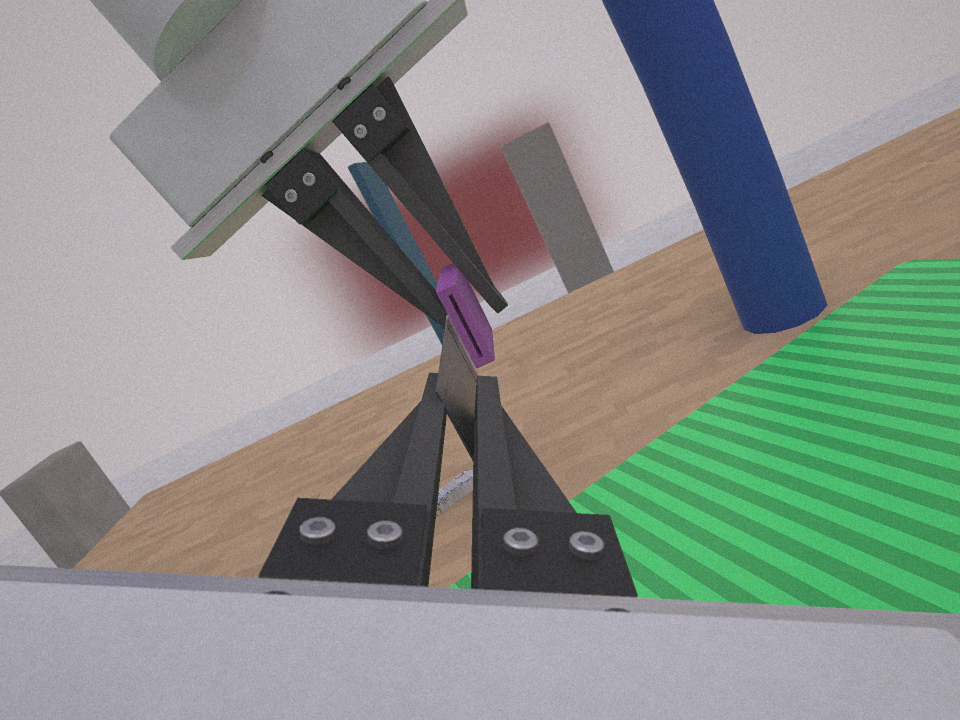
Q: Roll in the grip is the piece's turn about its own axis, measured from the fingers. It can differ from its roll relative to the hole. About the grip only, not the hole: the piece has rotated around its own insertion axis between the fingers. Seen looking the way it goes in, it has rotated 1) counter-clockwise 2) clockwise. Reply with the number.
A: 1
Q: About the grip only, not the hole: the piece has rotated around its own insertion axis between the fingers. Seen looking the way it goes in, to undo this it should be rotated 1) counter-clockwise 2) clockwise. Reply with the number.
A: 2
